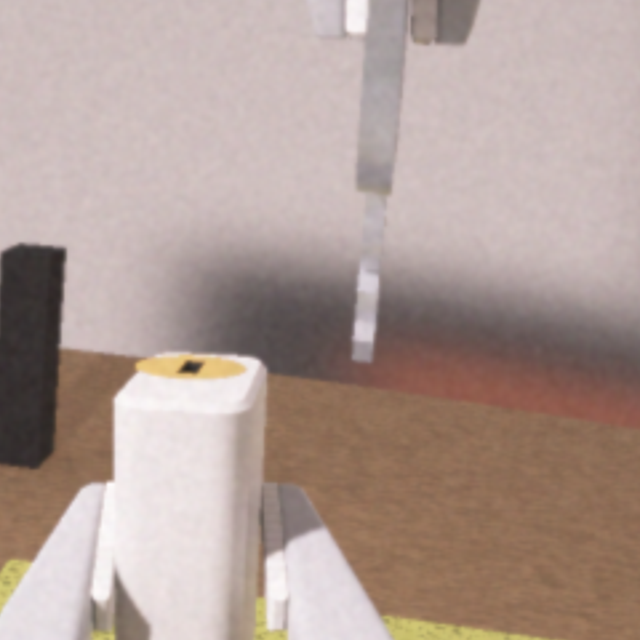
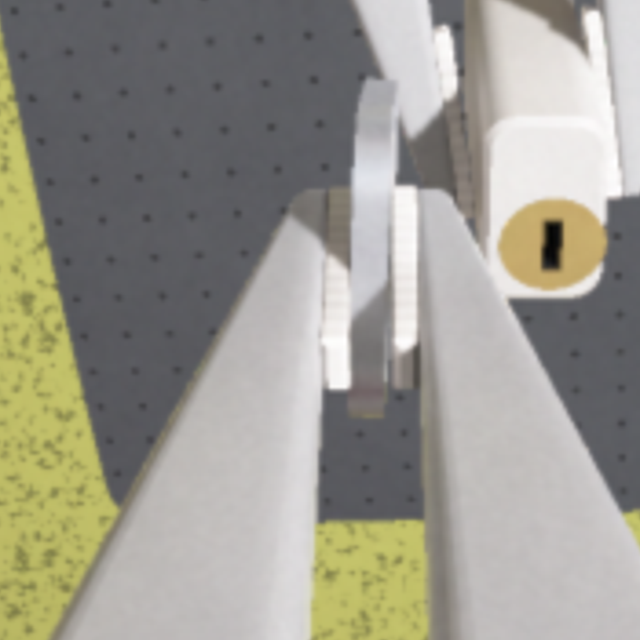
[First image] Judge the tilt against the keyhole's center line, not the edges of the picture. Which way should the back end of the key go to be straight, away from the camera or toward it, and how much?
Away from the camera, 17.1 degrees.

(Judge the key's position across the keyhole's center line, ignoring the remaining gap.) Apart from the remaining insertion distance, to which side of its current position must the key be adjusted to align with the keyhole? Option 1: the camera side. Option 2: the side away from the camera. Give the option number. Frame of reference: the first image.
2

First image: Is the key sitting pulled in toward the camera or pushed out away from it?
Pulled in toward the camera, 15 mm.

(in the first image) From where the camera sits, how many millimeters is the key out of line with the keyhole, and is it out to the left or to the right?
18 mm, to the right

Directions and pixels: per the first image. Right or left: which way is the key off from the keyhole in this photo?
It's off to the right.
